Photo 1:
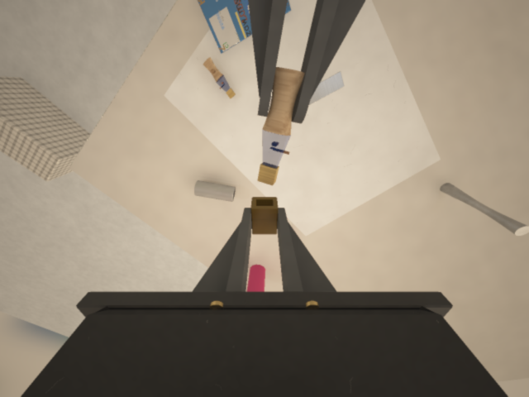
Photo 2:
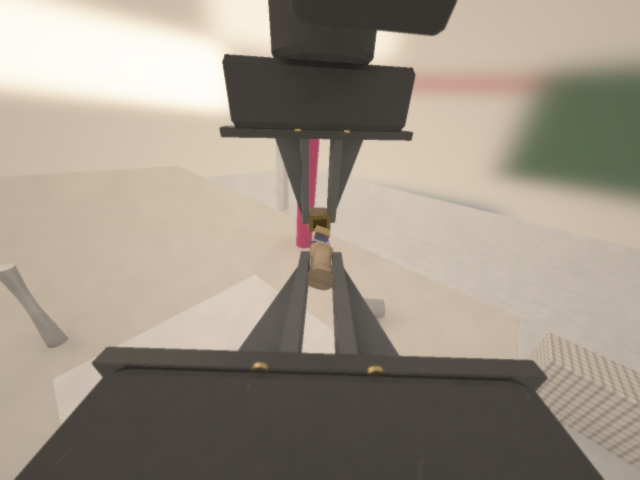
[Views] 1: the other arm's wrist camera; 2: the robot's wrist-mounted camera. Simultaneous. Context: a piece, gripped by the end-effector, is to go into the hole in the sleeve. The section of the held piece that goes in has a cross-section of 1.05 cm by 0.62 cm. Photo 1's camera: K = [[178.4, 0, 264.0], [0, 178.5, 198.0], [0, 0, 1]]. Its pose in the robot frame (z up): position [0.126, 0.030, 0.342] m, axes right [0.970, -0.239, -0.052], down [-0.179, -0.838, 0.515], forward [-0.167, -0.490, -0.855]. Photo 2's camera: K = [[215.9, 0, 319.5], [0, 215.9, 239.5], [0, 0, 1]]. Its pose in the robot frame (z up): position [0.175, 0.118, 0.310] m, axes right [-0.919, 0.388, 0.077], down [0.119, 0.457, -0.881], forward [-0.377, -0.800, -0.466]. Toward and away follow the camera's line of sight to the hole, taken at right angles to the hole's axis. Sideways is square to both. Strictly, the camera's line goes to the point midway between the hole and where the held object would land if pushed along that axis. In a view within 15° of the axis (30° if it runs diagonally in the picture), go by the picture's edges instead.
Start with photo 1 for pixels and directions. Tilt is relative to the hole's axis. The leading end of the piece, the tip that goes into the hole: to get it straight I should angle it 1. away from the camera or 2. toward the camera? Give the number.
1
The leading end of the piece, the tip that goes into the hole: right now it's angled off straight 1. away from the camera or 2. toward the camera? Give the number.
2
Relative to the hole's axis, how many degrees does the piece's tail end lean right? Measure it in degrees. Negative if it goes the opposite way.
+10
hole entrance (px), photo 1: (264, 202)
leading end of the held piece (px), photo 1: (266, 181)
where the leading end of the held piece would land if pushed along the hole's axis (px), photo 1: (266, 203)
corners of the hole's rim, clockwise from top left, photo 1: (256, 199), (272, 199), (273, 206), (255, 206)
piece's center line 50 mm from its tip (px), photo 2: (320, 270)
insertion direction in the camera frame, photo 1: [0.00, 0.82, 0.57]
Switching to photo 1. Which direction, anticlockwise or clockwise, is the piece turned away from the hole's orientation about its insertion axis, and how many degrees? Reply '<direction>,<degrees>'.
clockwise,20
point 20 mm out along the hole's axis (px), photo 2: (324, 232)
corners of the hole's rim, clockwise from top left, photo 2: (312, 219), (327, 219), (326, 227), (312, 228)
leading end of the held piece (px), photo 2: (321, 230)
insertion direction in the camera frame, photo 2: [-0.16, -0.42, 0.89]
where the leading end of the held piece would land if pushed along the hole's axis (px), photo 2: (318, 223)
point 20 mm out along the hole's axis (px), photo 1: (264, 176)
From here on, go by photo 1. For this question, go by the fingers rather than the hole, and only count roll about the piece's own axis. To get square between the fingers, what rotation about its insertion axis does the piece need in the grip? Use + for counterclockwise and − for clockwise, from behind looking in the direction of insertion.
20°
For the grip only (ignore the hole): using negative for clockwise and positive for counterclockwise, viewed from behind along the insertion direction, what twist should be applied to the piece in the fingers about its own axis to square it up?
20°
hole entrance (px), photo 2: (320, 223)
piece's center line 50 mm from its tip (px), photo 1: (284, 91)
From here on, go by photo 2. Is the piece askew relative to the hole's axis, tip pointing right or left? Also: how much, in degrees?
right, 11°
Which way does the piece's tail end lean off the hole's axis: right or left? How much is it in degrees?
left, 11°
